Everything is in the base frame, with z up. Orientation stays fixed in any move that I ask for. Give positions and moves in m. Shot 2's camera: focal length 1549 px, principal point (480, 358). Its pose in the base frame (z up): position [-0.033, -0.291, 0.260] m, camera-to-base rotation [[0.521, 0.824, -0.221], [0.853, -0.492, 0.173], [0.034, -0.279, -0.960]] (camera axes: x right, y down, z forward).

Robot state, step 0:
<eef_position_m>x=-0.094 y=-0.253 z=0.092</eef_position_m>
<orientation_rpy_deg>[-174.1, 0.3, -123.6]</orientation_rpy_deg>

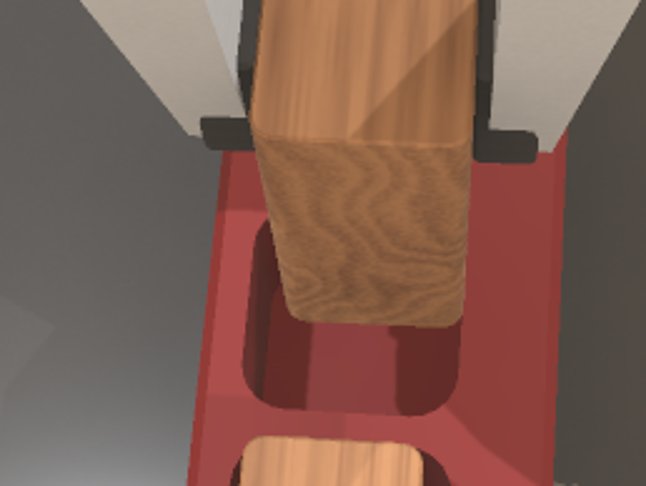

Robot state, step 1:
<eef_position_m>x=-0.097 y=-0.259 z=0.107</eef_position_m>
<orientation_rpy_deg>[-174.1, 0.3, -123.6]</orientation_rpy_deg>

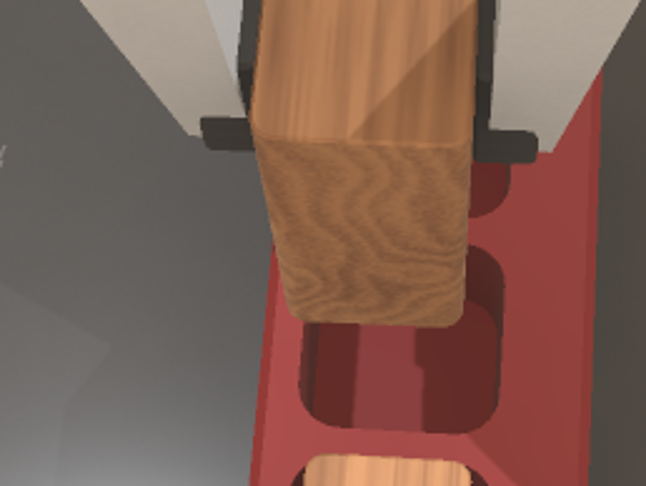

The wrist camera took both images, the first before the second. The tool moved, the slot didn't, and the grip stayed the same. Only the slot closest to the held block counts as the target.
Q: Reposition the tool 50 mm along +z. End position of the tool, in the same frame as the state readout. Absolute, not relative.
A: x=-0.097 y=-0.259 z=0.157
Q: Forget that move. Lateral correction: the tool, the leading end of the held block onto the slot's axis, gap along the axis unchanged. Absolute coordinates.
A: x=-0.095 y=-0.257 z=0.107
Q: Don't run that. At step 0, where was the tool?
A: x=-0.094 y=-0.253 z=0.092
